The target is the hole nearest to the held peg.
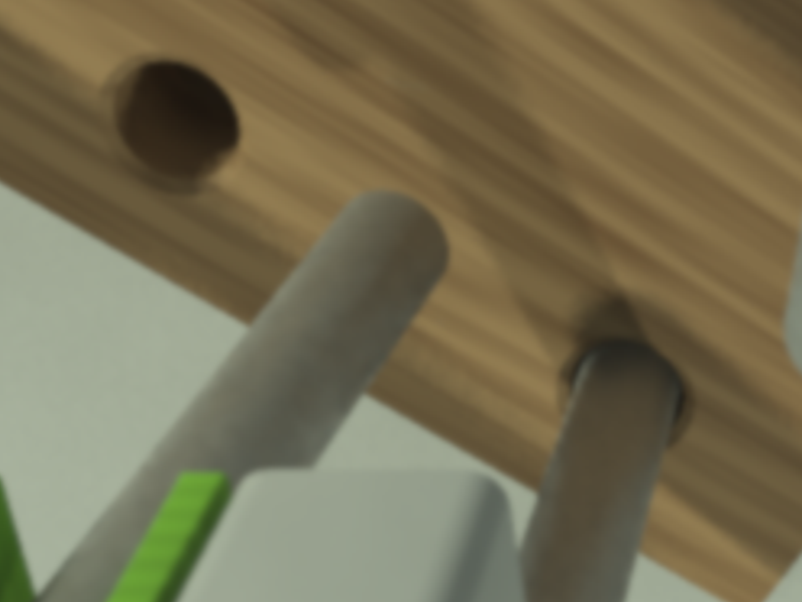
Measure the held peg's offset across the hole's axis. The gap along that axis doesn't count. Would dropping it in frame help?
No
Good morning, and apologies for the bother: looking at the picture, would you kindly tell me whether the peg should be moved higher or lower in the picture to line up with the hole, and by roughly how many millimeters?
Higher, by 3.4 mm
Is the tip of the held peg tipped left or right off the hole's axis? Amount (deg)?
right, 6 degrees
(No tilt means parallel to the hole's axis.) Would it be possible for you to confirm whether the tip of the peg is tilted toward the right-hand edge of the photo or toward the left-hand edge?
It is tilted toward the right-hand edge.
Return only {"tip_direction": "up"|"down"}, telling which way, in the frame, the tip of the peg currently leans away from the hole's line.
{"tip_direction": "up"}
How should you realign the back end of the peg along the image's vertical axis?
Tilt it up
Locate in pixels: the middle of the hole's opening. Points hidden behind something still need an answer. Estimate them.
(173, 125)
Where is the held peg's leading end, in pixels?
(393, 242)
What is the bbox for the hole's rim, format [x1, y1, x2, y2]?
[109, 64, 237, 184]
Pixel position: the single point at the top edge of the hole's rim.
(160, 64)
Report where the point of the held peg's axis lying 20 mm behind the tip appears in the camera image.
(275, 405)
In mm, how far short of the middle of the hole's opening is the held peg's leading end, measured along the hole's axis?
10.9 mm
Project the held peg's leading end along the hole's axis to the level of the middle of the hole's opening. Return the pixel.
(430, 174)
